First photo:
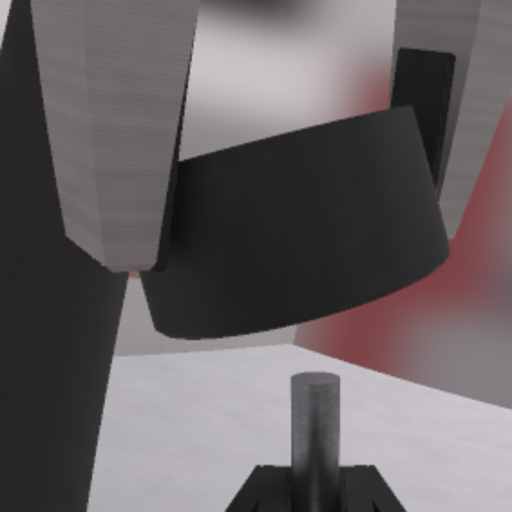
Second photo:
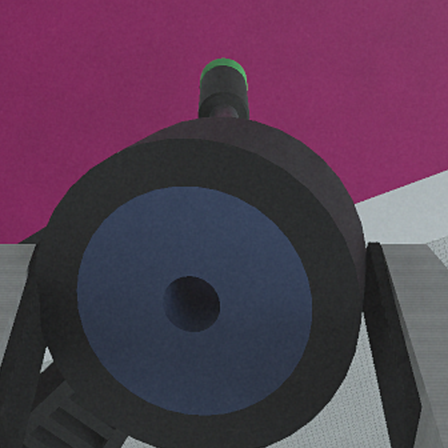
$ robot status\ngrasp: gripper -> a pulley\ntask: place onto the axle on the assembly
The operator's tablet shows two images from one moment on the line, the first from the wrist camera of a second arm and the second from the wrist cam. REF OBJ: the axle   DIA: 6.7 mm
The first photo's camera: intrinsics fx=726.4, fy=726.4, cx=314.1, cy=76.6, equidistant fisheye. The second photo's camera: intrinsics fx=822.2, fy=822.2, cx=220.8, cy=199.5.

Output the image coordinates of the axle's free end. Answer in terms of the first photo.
(315, 377)
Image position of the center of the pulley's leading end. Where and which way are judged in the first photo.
(303, 292)
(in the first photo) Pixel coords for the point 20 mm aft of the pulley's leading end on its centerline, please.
(265, 151)
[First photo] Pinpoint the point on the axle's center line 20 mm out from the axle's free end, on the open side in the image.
(315, 234)
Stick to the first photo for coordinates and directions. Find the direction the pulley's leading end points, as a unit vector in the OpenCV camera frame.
[0.26, 0.96, -0.12]
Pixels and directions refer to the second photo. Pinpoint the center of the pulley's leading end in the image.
(224, 255)
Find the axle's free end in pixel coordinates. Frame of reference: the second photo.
(224, 236)
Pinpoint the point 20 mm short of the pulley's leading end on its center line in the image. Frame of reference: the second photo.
(192, 302)
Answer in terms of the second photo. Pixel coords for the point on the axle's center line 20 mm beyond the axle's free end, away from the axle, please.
(225, 297)
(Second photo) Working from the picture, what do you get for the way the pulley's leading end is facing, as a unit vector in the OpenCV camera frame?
[0.20, -0.22, 0.95]
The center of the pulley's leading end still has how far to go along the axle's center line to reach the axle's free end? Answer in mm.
11.8 mm
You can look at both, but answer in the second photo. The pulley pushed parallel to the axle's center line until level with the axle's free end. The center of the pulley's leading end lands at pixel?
(224, 223)
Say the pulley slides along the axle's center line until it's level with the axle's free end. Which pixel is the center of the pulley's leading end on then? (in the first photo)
(303, 374)
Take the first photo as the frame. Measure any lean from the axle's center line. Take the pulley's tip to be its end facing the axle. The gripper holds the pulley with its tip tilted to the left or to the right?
The tip is tilted to the right.
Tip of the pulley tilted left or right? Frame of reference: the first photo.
Right
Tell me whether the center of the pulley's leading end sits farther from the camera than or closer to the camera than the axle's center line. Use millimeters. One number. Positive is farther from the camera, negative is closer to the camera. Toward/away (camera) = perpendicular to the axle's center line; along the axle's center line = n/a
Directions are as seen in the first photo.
1.7
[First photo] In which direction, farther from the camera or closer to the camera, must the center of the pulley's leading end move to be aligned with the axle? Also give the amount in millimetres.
Closer, 1.7 mm
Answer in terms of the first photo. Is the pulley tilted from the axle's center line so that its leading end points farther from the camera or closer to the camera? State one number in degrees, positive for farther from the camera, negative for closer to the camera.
0.8
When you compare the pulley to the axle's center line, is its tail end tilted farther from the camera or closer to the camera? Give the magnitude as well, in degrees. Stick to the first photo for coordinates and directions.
Closer, 0.8 deg
